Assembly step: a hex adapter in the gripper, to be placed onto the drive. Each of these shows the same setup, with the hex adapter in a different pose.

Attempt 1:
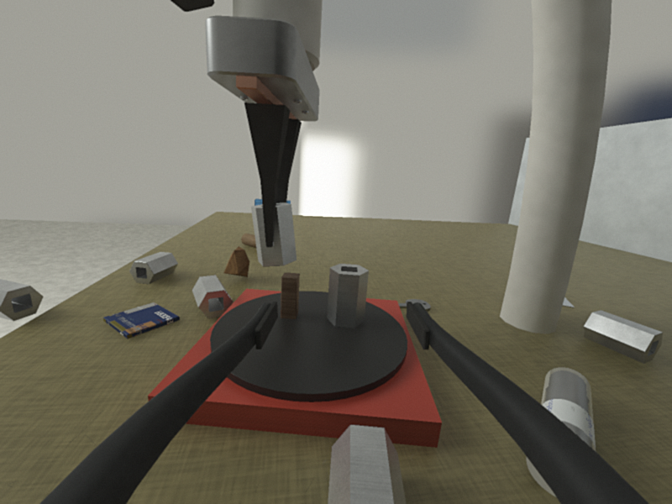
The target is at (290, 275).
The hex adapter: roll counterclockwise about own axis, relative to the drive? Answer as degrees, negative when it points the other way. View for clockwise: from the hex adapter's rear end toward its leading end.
0

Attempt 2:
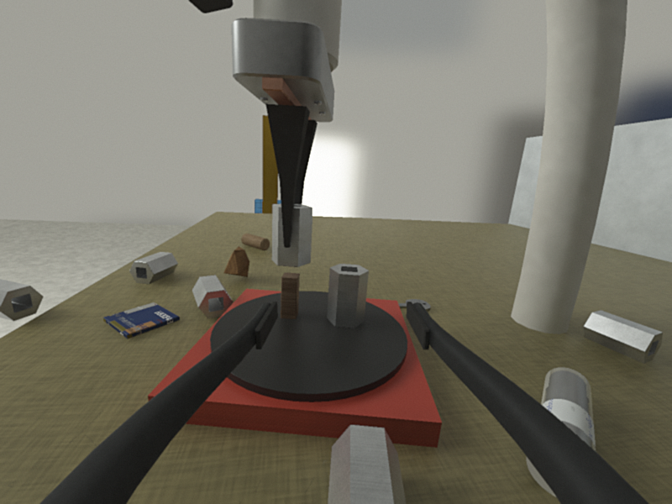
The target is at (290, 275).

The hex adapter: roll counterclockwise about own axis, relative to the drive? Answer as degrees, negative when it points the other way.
0

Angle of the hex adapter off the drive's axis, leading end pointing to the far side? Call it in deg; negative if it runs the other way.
0

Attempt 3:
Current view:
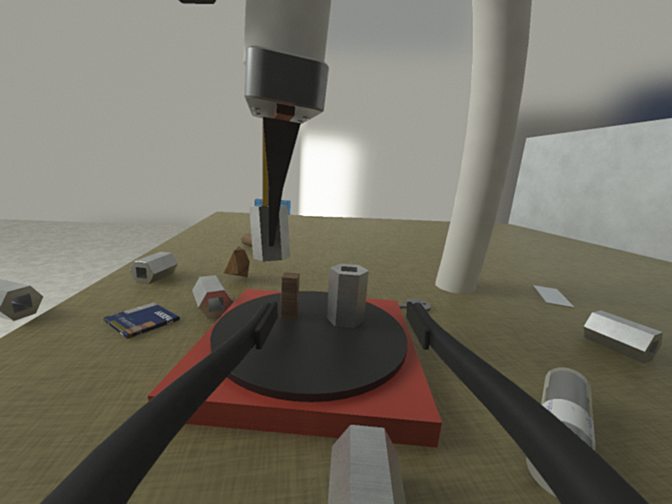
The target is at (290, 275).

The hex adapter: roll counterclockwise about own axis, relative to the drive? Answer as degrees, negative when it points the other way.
+16

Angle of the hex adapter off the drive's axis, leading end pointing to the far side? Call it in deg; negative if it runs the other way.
-6

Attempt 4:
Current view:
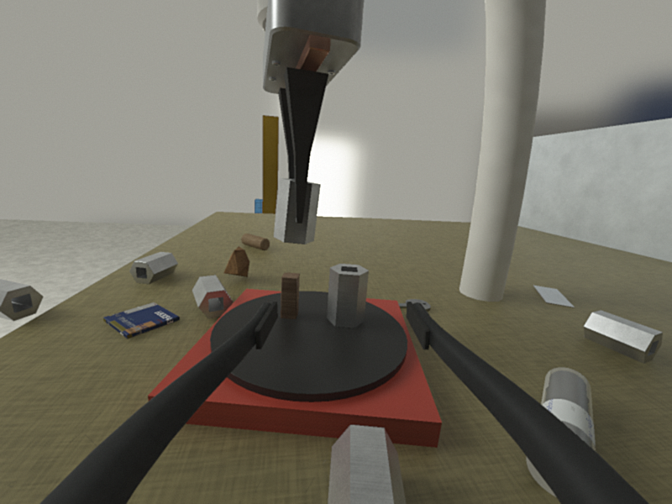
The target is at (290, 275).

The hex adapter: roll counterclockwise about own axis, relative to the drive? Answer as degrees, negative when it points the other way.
+12

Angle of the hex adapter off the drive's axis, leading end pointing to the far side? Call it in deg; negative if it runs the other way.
+1

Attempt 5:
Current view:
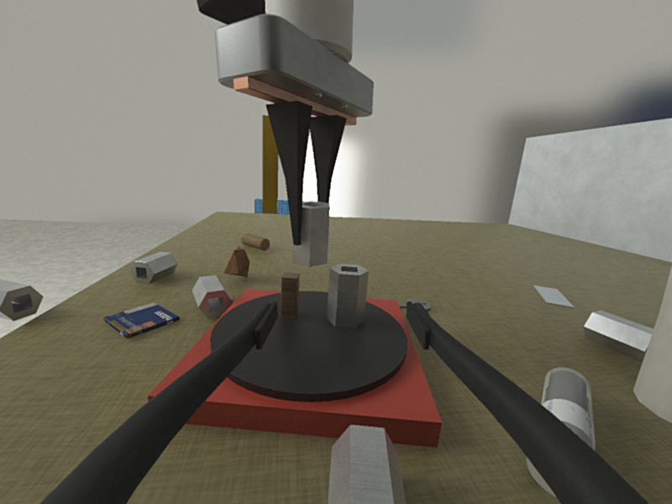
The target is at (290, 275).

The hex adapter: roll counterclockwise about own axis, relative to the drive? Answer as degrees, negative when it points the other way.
-24

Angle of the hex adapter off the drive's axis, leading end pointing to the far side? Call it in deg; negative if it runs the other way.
+5

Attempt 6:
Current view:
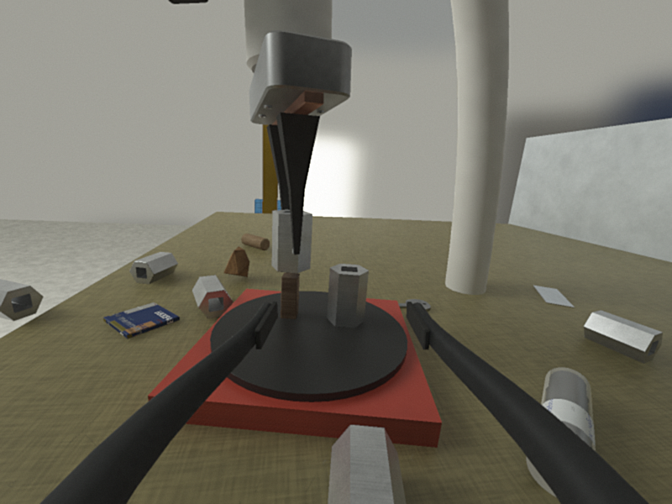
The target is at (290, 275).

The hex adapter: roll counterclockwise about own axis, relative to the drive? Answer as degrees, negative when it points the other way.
0

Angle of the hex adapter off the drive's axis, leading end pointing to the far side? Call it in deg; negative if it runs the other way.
0

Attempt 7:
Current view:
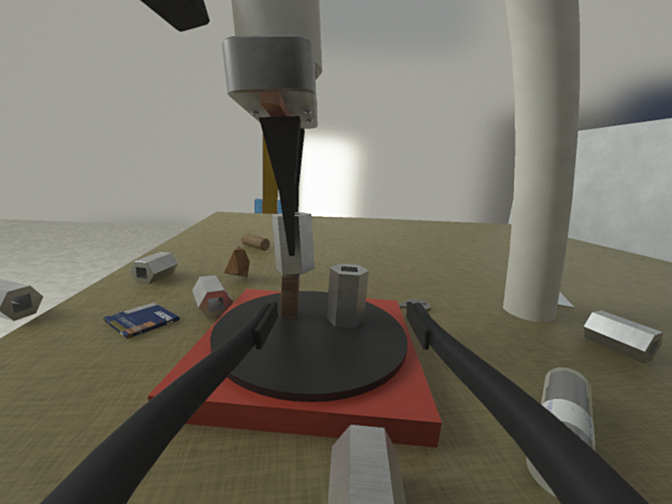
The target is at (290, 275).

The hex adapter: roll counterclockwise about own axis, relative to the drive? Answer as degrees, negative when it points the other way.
0

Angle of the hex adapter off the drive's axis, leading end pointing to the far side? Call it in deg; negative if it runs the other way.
-2
